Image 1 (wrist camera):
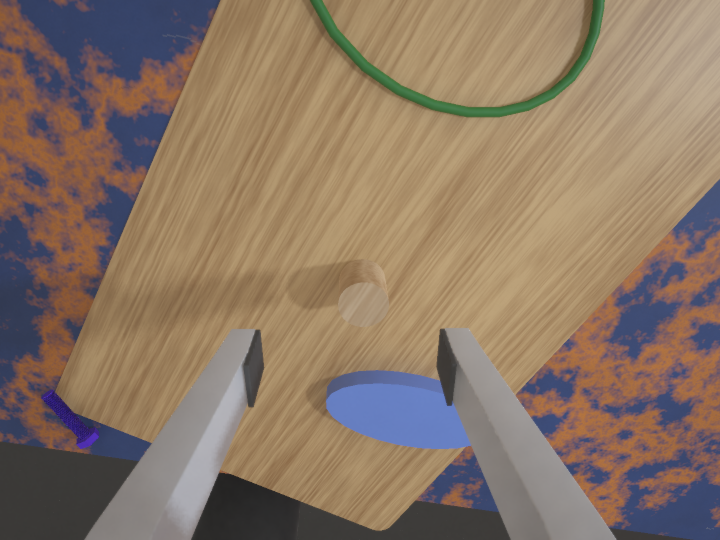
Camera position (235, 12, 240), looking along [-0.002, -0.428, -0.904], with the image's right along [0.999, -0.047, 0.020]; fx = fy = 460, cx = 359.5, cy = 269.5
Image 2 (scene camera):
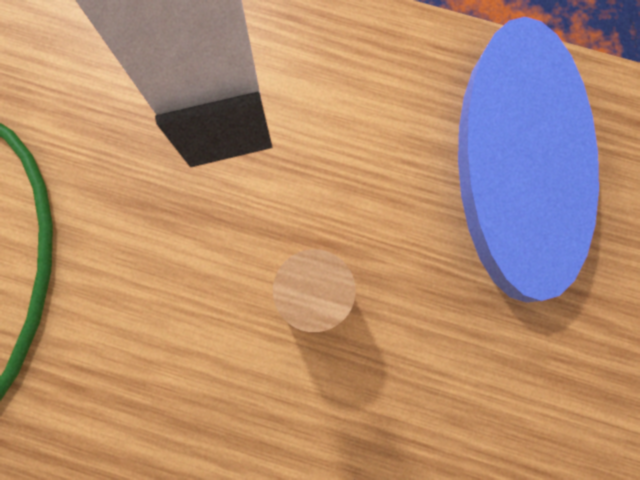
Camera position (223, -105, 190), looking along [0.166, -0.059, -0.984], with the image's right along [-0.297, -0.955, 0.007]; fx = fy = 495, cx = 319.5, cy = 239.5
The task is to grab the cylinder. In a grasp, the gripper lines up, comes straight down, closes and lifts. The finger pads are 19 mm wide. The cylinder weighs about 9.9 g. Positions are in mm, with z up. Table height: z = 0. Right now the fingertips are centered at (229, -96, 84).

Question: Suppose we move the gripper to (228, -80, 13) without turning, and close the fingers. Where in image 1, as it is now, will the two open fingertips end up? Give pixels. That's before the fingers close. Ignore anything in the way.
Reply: (280, 245) and (413, 245)

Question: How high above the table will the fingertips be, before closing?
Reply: 13 mm

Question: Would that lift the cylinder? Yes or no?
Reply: No
